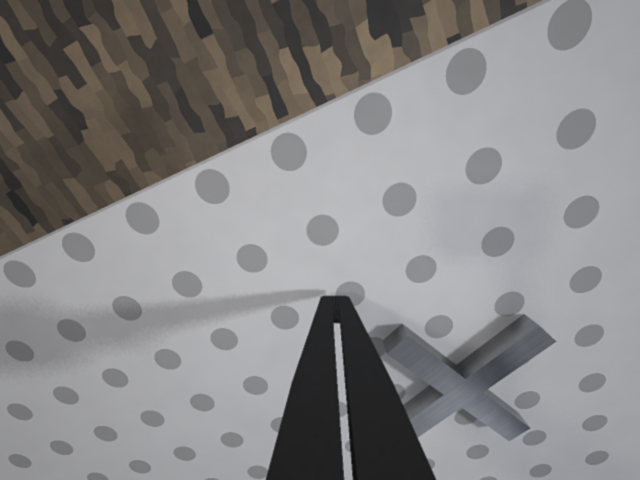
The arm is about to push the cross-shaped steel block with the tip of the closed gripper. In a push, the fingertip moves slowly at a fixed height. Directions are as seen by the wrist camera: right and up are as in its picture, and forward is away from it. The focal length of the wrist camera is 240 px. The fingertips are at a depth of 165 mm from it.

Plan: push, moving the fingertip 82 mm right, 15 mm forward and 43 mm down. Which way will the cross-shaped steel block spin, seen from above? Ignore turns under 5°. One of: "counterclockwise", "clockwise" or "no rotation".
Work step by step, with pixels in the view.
The push goes from (334, 297) to (443, 350).
In the view, it goes mostly right.
The center of mass is at (458, 385).
The push's line passes above the center of mass.
Pushing right, above the center of mass, turns it clockwise.
Answer: clockwise
